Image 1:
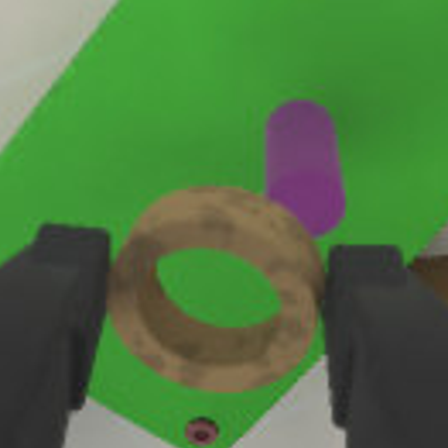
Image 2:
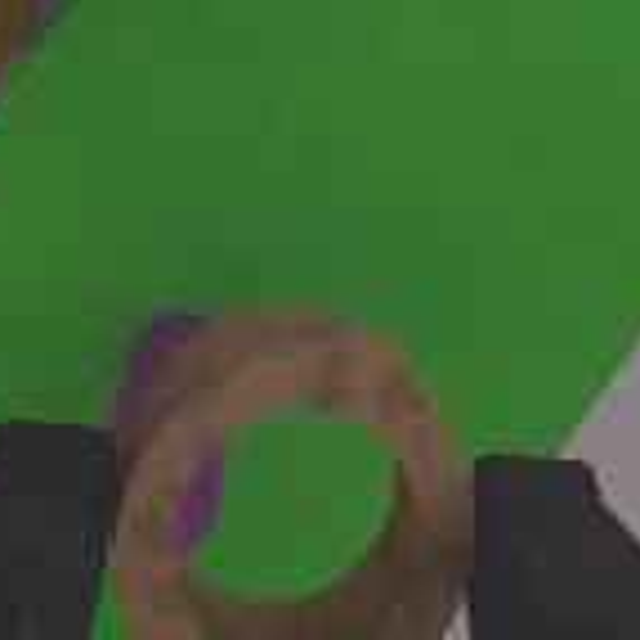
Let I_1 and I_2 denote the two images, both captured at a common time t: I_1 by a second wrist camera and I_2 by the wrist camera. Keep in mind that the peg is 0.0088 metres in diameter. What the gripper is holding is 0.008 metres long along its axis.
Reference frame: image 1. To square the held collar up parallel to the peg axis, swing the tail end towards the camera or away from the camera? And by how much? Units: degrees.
0 deg
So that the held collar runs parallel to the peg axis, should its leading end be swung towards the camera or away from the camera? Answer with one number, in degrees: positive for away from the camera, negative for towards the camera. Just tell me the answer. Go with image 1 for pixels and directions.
0
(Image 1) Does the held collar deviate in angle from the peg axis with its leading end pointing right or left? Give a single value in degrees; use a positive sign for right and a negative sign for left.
10
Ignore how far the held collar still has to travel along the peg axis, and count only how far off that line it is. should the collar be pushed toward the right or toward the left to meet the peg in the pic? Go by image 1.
toward the right
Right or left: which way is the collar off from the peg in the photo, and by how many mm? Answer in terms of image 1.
Left, 8.9 mm
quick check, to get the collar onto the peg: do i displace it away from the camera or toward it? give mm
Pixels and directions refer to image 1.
toward the camera, 4.2 mm
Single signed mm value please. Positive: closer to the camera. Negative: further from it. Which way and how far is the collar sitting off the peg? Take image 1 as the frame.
-4.2
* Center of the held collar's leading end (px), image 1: x=224, y=271
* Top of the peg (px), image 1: x=306, y=205
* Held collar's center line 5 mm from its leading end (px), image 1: x=214, y=296
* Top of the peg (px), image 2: x=153, y=495
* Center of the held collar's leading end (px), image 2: x=280, y=480
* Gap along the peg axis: 7.0 mm
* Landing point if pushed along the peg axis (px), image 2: x=284, y=428
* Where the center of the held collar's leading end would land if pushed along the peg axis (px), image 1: x=225, y=239
